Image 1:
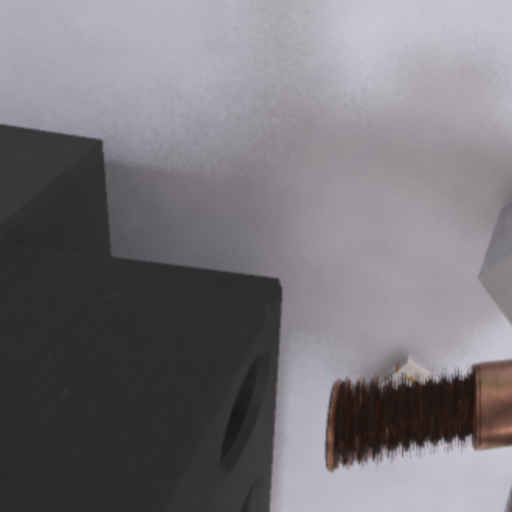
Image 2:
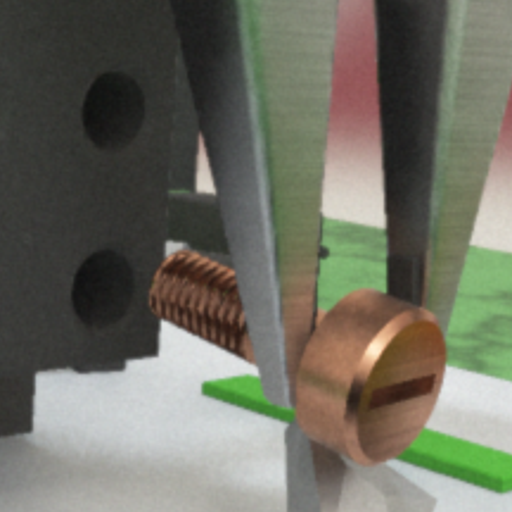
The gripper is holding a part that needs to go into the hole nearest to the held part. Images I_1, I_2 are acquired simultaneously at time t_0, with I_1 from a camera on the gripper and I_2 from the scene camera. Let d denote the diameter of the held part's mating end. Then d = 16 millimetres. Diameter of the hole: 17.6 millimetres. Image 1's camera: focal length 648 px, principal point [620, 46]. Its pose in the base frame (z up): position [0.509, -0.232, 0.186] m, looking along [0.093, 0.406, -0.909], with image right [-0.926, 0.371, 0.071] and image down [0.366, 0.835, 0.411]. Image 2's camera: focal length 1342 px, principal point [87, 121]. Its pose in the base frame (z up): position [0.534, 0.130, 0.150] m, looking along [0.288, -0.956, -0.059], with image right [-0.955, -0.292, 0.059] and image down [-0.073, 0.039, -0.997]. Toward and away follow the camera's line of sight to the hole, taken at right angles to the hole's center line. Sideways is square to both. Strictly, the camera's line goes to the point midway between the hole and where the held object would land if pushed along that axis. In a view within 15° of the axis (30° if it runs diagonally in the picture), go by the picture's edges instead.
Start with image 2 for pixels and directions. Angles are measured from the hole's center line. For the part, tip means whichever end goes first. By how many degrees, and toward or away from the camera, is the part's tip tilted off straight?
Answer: 9 degrees, toward the camera.
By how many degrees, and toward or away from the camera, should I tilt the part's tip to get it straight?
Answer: 9 degrees, away from the camera.
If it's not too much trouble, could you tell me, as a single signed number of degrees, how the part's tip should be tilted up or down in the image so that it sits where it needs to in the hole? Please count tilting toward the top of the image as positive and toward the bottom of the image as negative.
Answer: -7°
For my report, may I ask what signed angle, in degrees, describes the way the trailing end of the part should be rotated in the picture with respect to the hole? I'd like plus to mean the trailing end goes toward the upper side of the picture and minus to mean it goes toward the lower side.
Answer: +7°
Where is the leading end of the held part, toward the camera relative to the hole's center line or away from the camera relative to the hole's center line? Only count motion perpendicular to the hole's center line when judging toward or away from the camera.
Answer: away
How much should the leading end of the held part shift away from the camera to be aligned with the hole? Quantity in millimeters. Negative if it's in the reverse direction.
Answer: -3
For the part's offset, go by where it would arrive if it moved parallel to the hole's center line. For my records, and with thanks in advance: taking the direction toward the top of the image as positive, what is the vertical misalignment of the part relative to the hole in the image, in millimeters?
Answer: +5 mm
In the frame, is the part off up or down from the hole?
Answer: up
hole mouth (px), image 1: [247, 409]
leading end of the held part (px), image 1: [331, 424]
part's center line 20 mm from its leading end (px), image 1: [442, 410]
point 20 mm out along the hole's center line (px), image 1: [355, 419]
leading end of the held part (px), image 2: [173, 284]
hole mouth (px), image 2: [108, 290]
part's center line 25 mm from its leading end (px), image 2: [263, 326]
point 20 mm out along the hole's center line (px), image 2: [168, 308]
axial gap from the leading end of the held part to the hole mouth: 17 mm
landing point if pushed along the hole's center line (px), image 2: [124, 270]
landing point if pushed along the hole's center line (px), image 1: [237, 415]
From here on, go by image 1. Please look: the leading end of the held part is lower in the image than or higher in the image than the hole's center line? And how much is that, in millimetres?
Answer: lower, 1 mm
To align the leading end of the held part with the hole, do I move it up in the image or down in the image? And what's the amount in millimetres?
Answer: up, 1 mm
